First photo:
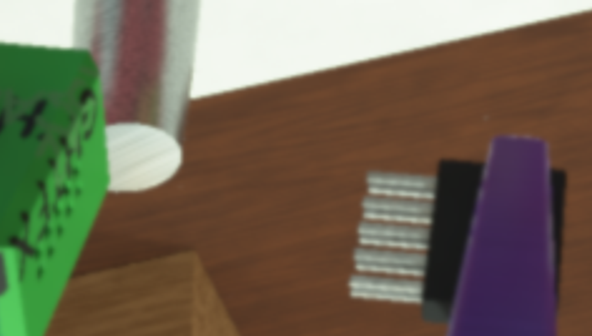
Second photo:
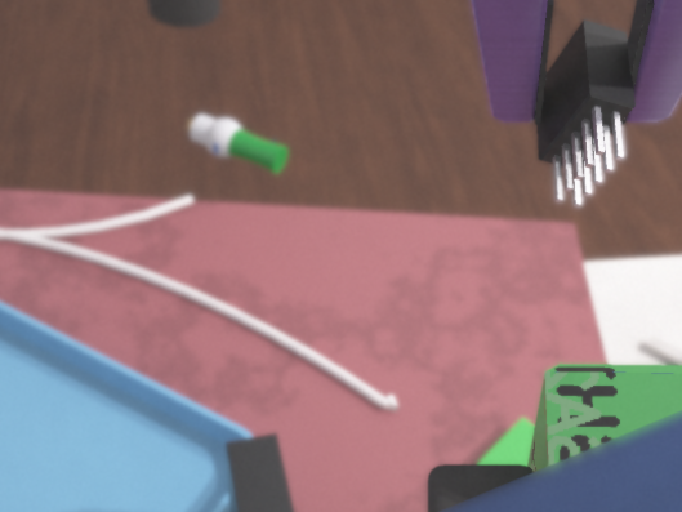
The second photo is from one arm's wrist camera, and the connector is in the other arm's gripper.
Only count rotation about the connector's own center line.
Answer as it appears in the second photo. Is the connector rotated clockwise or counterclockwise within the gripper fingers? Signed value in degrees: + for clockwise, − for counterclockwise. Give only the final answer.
22
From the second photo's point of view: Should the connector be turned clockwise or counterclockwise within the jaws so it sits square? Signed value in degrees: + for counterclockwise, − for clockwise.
22
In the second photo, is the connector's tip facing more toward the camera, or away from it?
Toward
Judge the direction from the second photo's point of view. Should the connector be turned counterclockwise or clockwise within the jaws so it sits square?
Counterclockwise
